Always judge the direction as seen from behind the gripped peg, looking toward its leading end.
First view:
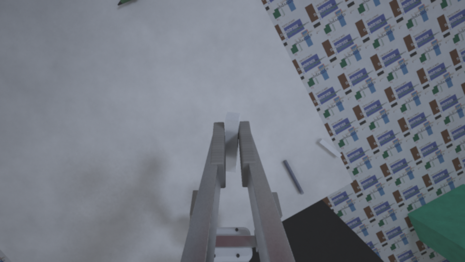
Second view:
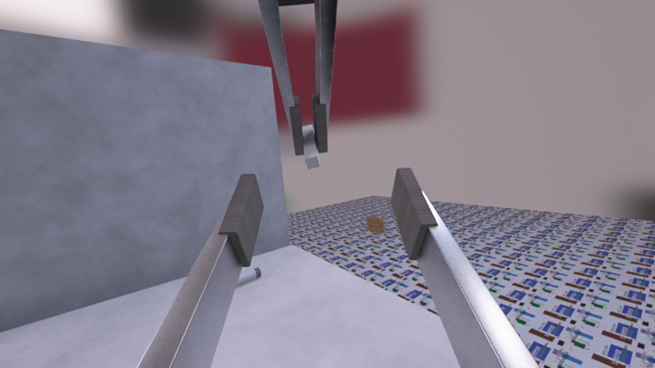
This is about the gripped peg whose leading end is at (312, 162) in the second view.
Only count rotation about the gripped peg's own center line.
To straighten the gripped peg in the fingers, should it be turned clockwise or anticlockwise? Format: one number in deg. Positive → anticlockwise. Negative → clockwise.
+10

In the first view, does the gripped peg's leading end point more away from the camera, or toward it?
Away

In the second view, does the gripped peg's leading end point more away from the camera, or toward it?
Toward
